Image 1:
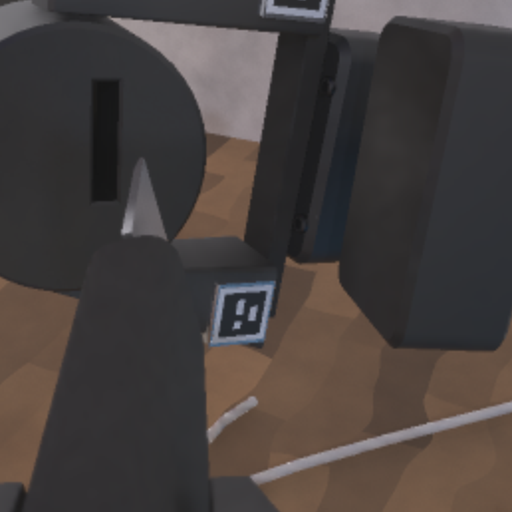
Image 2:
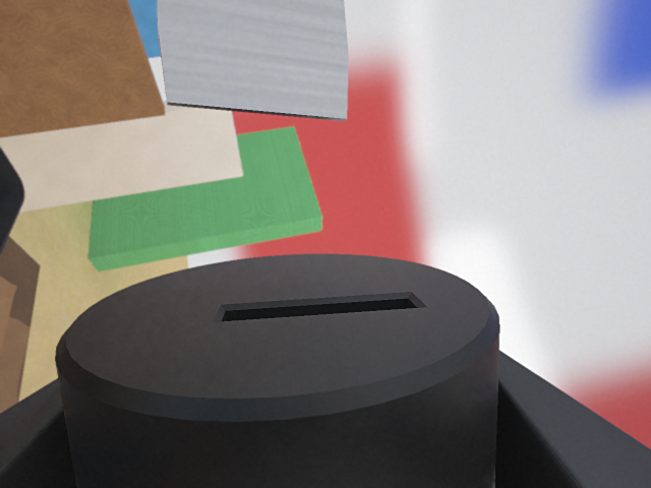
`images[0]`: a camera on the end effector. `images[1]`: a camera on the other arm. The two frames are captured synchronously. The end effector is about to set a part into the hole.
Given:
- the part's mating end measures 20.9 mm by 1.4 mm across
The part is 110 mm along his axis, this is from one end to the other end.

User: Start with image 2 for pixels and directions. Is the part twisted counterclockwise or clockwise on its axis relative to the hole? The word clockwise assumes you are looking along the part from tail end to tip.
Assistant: Counterclockwise
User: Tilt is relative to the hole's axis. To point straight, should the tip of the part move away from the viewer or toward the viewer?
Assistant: away
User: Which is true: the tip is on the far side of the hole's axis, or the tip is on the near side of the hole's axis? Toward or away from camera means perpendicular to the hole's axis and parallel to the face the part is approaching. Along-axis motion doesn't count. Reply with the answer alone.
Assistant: Near side
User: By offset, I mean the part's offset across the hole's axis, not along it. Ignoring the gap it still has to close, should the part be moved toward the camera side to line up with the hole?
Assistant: No
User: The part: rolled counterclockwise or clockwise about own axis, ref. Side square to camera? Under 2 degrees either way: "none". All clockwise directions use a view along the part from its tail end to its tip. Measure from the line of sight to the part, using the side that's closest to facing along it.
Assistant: Counterclockwise
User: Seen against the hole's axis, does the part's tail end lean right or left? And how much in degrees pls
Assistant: 0 degrees
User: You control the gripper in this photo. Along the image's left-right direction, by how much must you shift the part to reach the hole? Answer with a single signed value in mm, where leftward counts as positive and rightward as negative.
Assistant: -5 mm
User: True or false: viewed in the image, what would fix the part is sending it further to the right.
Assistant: True
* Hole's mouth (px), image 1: [106, 143]
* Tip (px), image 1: [156, 208]
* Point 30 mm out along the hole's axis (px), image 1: [144, 193]
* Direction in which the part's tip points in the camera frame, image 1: [0.01, -0.39, 0.92]
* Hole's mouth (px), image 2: [319, 305]
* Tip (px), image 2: [263, 112]
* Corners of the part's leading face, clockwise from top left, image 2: [168, 102], [345, 118], [343, 121], [168, 105]
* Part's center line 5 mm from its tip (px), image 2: [260, 68]
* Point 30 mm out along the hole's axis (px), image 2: [307, 56]
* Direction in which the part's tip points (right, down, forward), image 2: [0.07, 0.99, -0.12]
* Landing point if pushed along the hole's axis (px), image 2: [277, 320]
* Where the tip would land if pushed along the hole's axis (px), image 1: [125, 168]
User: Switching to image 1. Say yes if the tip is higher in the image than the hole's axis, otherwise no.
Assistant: No
